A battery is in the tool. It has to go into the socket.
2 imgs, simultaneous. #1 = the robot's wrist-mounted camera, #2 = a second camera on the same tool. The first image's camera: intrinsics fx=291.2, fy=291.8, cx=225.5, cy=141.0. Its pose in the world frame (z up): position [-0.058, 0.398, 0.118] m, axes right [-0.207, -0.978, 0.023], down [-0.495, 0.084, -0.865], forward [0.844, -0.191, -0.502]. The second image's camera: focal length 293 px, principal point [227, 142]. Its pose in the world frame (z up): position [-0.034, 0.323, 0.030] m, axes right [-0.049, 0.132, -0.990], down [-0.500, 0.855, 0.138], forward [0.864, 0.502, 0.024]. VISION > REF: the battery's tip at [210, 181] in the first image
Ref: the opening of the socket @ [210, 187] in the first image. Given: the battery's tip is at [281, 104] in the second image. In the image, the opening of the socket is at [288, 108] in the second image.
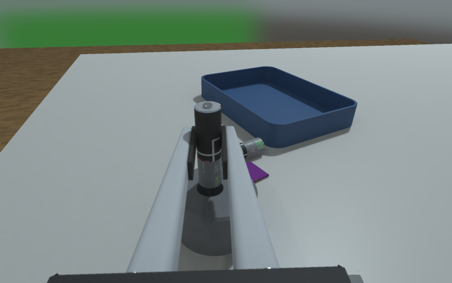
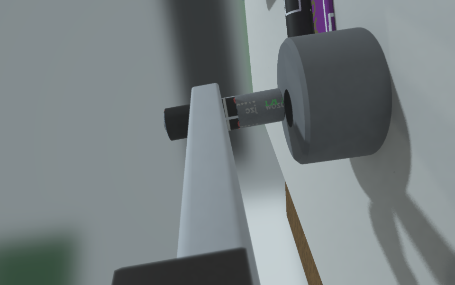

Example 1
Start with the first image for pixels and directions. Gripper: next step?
Move the battery 3.6 mm closer to the camera. Then slide it straight in.
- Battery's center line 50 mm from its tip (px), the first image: [207, 106]
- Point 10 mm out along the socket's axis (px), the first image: [210, 174]
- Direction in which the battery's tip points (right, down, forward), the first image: [0.00, 0.85, 0.53]
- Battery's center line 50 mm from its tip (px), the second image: [168, 124]
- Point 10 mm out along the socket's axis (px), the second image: [264, 111]
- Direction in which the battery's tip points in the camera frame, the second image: [0.98, -0.17, -0.02]
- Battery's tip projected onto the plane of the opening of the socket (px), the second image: [286, 103]
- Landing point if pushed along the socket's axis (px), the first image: [210, 183]
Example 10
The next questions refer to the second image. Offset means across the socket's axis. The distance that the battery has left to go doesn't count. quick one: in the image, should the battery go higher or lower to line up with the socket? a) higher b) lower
b
